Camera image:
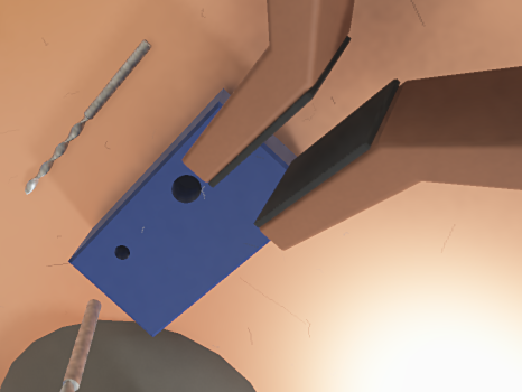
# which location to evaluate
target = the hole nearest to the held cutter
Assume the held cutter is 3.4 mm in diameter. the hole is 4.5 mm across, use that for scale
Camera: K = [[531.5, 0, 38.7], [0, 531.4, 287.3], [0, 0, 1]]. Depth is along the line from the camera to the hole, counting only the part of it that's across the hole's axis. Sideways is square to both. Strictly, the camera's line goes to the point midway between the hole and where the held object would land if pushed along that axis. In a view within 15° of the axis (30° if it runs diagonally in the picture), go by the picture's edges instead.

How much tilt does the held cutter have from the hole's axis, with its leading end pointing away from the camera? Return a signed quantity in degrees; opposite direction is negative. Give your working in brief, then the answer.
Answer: If it were straight, the held cutter would be seen about 30° from end-on
It's seen about 38° from end-on
Its back end leans 38 - 30 = 8° farther from the camera, so its leading end points closer to the camera
Final answer: -8
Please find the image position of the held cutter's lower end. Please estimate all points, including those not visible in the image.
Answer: [94, 304]
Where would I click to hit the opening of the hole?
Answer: [122, 252]
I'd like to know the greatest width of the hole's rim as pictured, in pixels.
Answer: 16
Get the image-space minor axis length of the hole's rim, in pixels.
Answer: 14
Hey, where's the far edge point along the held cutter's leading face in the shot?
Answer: [92, 308]
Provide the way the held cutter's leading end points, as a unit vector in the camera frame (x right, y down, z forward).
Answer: [0.26, -0.57, 0.78]
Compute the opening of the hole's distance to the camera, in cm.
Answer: 15.6 cm
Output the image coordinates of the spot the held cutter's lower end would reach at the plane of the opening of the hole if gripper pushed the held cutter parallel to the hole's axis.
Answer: [120, 255]
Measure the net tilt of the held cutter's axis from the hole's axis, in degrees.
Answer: 10
